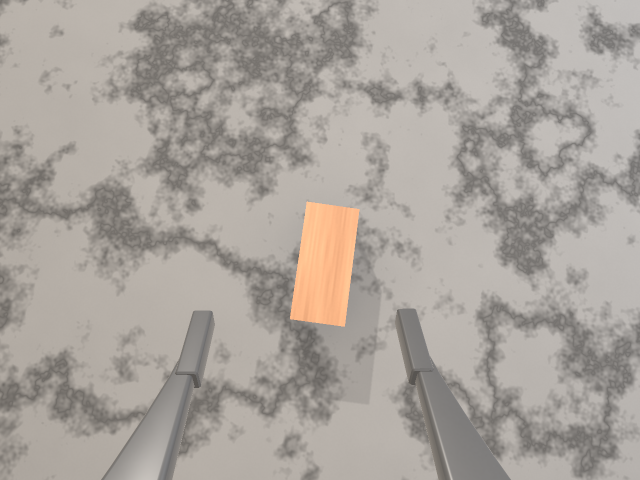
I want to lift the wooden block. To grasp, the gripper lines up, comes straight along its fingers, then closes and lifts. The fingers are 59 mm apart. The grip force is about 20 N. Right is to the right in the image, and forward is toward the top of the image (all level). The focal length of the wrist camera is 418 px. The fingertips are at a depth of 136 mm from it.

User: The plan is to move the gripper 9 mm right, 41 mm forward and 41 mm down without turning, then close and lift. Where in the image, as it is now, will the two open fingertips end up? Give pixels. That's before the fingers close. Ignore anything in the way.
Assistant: (259, 217) and (394, 216)

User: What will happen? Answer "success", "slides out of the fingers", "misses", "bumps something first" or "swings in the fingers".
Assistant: success

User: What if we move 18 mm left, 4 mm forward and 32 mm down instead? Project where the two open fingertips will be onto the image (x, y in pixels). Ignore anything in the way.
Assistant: (187, 303) and (335, 302)
